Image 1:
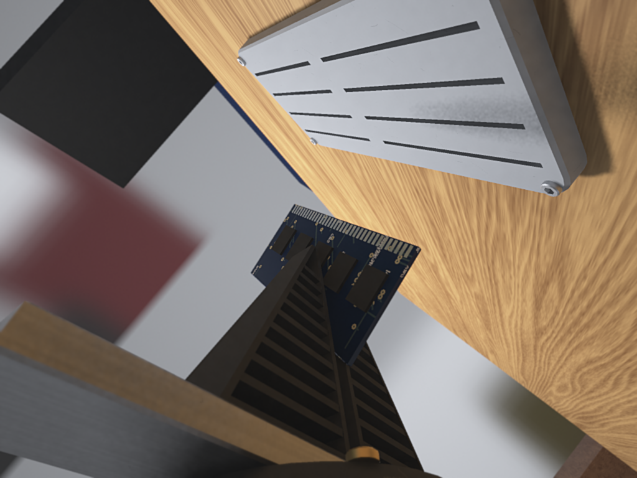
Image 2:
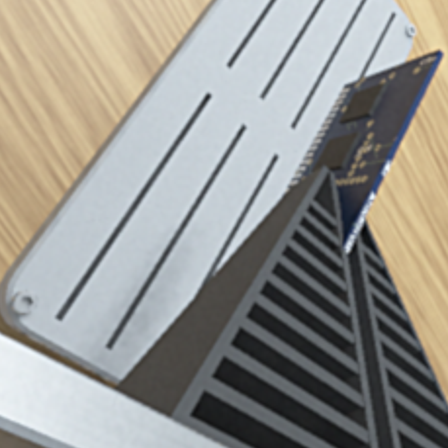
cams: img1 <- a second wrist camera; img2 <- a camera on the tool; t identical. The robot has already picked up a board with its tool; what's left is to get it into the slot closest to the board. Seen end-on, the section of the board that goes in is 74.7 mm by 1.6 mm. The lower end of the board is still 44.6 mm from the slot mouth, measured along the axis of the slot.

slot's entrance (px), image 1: (424, 121)
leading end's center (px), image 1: (342, 220)
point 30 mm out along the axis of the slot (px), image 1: (369, 187)
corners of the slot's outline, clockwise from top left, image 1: (365, 115), (518, 123), (521, 129), (368, 119)
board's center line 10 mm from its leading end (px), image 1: (326, 245)
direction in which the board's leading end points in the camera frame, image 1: [0.53, -0.85, 0.07]
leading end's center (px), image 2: (277, 209)
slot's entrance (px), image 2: (183, 225)
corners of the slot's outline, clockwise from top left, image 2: (240, 126), (245, 130), (113, 345), (107, 342)
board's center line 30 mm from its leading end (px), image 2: (354, 201)
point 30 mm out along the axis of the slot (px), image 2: (243, 219)
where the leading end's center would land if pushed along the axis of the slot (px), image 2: (183, 219)
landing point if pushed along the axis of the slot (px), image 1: (423, 123)
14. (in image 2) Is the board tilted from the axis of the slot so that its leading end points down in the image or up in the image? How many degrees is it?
up, 0.2°
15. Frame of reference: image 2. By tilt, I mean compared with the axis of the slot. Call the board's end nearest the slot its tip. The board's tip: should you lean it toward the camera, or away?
toward
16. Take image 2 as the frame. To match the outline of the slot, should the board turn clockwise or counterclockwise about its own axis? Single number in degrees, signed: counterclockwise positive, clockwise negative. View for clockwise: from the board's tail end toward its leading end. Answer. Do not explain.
-1.3
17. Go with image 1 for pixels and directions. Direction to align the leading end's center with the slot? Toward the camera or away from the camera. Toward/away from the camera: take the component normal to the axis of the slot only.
toward
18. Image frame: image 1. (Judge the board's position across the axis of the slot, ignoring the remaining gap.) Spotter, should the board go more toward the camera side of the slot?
Yes
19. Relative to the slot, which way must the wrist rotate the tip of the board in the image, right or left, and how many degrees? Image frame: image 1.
Right, 7.9 degrees
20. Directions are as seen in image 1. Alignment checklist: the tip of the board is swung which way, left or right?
left
